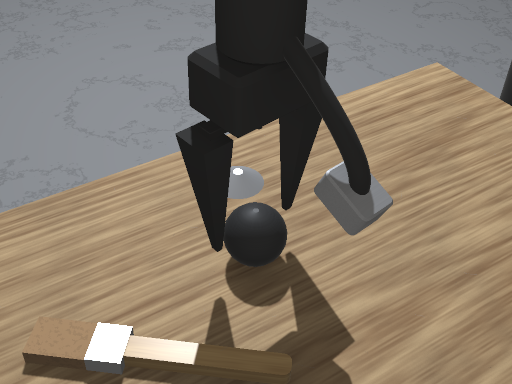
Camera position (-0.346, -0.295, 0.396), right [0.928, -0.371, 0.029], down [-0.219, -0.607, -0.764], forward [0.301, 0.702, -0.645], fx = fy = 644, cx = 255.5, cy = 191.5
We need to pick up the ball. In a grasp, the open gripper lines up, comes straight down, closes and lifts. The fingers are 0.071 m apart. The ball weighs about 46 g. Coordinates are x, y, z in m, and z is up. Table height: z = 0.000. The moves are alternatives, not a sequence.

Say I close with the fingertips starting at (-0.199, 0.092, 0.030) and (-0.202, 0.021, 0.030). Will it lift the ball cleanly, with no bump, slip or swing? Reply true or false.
true

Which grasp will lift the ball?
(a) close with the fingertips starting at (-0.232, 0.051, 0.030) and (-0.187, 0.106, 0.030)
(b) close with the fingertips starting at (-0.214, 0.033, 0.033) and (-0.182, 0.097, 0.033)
(b)

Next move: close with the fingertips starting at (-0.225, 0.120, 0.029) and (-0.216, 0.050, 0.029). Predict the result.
A finger hits the ball on the way in.

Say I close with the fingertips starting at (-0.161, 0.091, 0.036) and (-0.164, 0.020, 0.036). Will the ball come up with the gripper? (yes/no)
no

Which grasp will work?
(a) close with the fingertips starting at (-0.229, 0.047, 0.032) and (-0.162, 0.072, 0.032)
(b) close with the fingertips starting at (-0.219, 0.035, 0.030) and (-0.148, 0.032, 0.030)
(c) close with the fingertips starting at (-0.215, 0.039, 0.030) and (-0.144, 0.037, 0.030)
(a)

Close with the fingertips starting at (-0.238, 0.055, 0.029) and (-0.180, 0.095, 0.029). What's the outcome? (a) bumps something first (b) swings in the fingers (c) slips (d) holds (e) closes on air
c

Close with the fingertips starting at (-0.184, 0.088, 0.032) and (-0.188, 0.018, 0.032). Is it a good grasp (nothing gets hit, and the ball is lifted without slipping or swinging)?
Yes.
